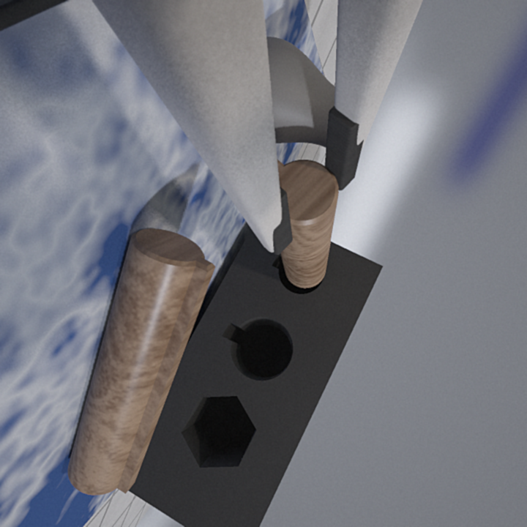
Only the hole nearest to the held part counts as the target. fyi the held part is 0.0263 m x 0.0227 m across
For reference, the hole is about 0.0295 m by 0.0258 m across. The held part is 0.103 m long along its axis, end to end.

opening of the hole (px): (301, 271)
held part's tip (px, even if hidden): (305, 268)
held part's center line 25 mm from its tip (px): (304, 256)
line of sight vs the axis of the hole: 13°
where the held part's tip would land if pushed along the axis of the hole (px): (305, 269)

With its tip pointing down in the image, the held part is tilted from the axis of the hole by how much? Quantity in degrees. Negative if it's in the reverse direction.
1

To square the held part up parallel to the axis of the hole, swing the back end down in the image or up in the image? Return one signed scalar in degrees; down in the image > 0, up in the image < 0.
1

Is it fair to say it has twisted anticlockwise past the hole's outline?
No

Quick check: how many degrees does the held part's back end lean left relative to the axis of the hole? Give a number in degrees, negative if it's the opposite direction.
3

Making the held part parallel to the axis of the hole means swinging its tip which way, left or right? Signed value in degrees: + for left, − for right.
3
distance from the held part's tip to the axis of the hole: 2.6 mm
